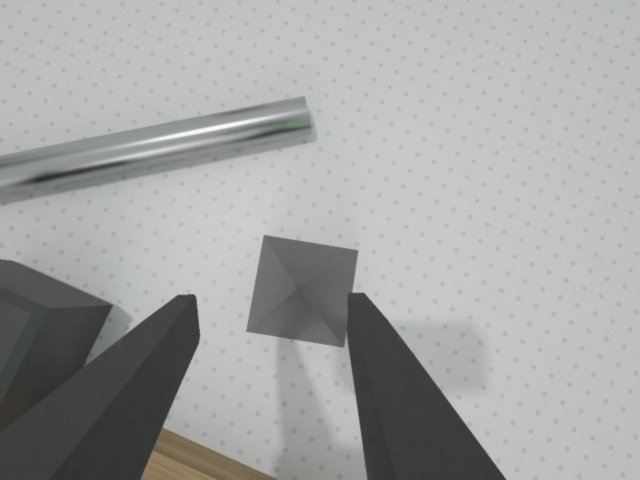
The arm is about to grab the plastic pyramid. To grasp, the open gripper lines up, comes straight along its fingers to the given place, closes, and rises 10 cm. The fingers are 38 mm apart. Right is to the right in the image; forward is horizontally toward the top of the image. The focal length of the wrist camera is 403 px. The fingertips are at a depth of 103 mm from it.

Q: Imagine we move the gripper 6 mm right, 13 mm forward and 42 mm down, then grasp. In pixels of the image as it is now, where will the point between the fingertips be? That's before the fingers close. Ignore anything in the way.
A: (300, 273)

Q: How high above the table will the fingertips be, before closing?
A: 44 mm

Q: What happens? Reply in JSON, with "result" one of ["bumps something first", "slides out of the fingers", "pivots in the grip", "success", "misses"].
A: {"result": "success"}

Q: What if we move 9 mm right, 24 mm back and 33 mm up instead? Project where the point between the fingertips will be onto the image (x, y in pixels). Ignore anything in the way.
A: (307, 474)

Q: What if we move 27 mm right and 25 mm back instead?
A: (380, 415)

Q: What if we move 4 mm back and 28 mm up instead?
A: (258, 343)

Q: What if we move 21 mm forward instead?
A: (274, 233)
